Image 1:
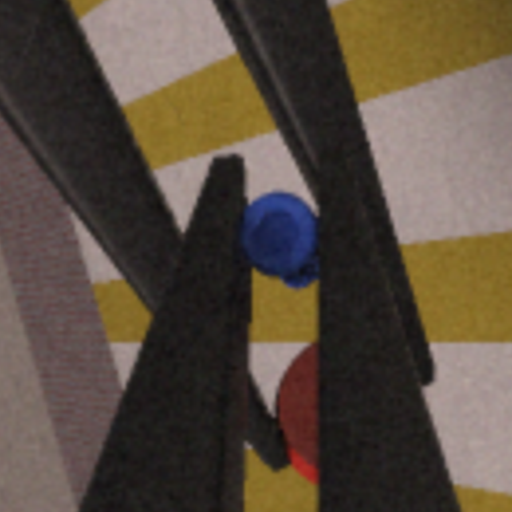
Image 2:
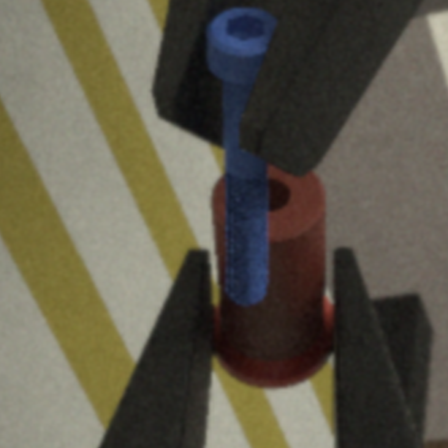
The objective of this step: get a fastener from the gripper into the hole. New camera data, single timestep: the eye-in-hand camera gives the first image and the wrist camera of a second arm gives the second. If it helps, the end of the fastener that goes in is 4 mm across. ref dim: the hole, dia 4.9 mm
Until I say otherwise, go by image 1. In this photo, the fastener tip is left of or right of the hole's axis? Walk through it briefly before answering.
Tip at [299, 267], hole at [346, 402]
Gap along the axis ≈ 0.2 mm
Pushed straight in, it lands at [299, 268]
Its miss has a component of 49.5 px left
Scale that way ≈ 10.73 px/mm
Offset = 49.5 / 10.73 = 4.6 mm
So: Left
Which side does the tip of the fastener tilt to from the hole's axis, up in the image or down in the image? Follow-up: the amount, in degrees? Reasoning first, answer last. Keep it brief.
Tip at [299, 267]
30 mm back along its center line: [280, 236]
If it were straight, that would be at [287, 220]
The difference has a component of 15.9 px down in the image
At about 13.23 px/mm, that's 15.9 / 13.23 = 1.2 mm
Its tail end leans asin(1.2 / 30) = 2° that way, so its tip points up in the image
So: 2 degrees up
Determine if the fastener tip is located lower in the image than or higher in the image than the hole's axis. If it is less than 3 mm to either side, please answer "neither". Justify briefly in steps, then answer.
Tip at [299, 267], hole at [346, 402]
Gap along the axis ≈ 0.2 mm
Pushed straight in, it lands at [299, 268]
Its miss has a component of 134.6 px up in the image
Scale that way ≈ 11.18 px/mm
Offset = 134.6 / 11.18 = 12.0 mm
So: Higher
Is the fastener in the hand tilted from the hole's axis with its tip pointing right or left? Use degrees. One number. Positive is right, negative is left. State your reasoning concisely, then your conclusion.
Tip at [299, 267]
30 mm back along its center line: [280, 236]
If it were straight, that would be at [287, 220]
The difference has a component of 6.6 px left
At about 13.0 px/mm, that's 6.6 / 13.0 = 0.5 mm
Its tail end leans asin(0.5 / 30) = 1° that way, so its tip points right
So: 1
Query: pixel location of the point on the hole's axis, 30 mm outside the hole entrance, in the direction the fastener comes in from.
[345, 385]
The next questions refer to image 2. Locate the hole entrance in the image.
[268, 195]
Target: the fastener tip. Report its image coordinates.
[246, 290]
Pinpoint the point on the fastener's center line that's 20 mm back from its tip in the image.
[246, 144]
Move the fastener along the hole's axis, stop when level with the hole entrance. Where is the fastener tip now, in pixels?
[247, 291]
